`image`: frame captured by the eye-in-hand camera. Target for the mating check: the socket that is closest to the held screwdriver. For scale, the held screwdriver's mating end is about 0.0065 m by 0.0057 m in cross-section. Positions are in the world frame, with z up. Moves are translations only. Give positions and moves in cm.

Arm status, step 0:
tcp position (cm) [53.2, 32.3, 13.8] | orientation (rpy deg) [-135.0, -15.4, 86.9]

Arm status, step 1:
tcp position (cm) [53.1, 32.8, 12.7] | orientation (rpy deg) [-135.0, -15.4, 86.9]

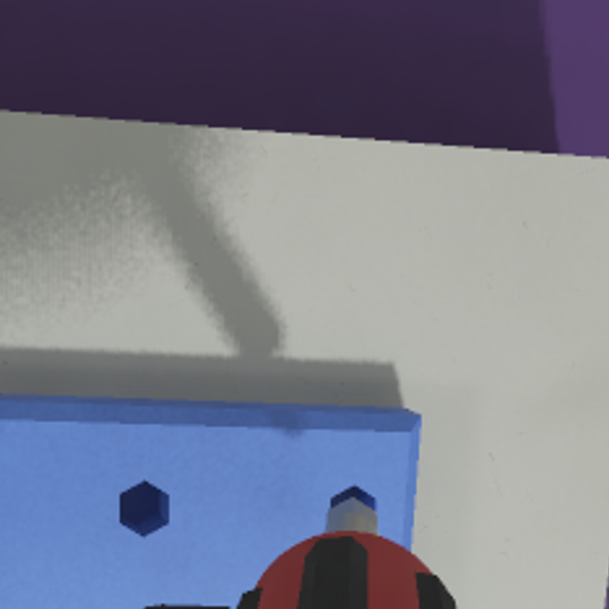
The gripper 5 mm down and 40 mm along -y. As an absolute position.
[53.1, 28.8, 12.2]
